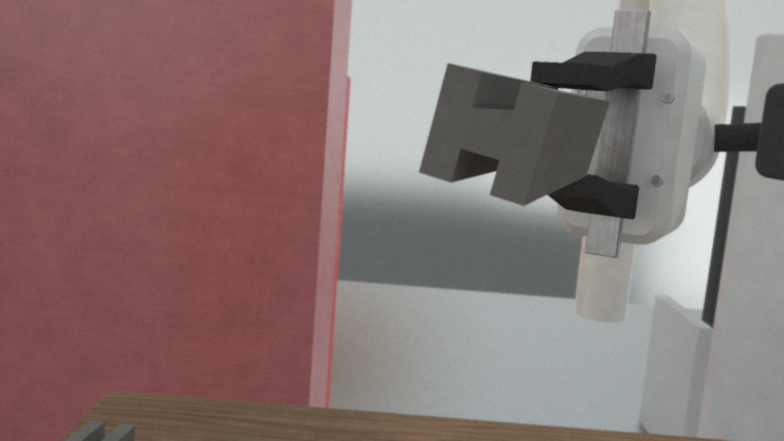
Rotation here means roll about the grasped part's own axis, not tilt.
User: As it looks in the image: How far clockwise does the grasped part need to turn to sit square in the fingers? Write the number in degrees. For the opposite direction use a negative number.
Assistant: -10.5
